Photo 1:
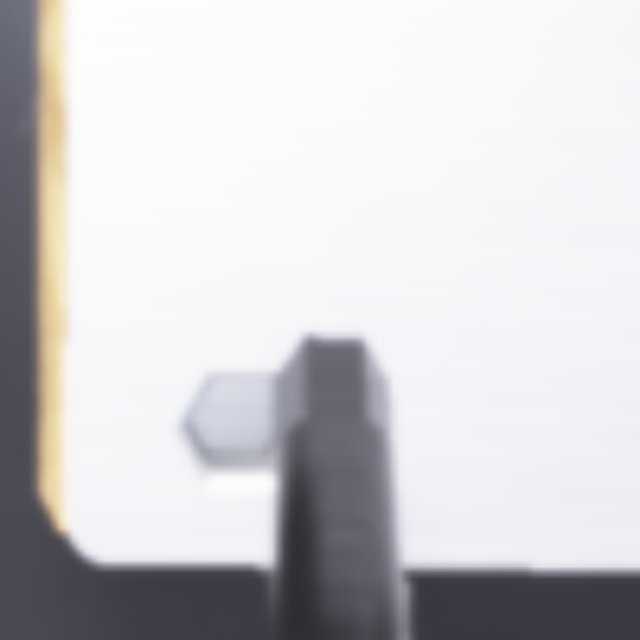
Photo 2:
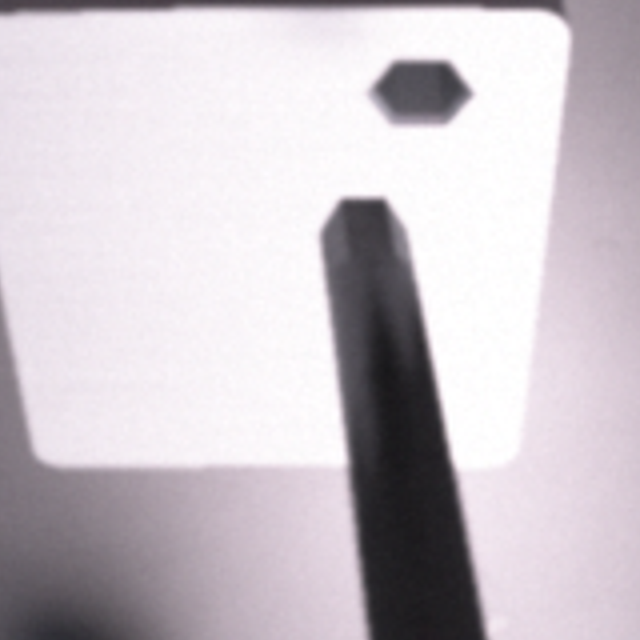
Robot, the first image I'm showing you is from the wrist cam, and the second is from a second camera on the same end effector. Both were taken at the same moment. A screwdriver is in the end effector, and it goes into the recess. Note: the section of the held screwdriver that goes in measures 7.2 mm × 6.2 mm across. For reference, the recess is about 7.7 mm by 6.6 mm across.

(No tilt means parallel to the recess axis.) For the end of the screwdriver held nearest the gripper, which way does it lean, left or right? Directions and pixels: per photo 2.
right
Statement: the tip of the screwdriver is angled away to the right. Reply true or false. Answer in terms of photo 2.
false
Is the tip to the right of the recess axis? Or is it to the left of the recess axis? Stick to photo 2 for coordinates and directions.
Left
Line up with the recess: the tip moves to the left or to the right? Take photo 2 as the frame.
Right
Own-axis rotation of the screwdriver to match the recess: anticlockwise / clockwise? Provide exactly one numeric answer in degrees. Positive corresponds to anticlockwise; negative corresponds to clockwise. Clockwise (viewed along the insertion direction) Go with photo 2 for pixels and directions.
0
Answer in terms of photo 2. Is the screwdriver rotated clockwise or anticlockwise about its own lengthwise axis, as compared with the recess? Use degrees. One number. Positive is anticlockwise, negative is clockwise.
0
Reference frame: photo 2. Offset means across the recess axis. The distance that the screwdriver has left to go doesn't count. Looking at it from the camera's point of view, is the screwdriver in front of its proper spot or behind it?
behind
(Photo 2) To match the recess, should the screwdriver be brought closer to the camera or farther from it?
Closer
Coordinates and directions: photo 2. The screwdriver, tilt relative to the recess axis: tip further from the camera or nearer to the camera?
Further
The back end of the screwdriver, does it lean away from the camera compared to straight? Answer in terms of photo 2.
No
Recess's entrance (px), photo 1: (243, 430)
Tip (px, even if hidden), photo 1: (331, 375)
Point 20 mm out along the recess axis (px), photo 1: (266, 508)
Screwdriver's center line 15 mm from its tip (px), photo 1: (336, 511)
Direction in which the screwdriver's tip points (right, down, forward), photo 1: [0.06, -0.68, 0.73]
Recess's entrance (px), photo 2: (420, 93)
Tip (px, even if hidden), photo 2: (362, 227)
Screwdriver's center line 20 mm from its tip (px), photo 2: (384, 365)
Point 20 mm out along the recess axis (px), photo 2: (427, 283)
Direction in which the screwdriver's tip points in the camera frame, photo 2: [-0.06, -0.67, 0.74]
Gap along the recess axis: 9.5 mm
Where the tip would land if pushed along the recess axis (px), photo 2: (361, 142)
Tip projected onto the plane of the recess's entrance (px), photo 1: (317, 345)
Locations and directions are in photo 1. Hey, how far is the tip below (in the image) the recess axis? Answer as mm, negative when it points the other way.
-5.7
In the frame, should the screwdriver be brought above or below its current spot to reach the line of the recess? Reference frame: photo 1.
Below
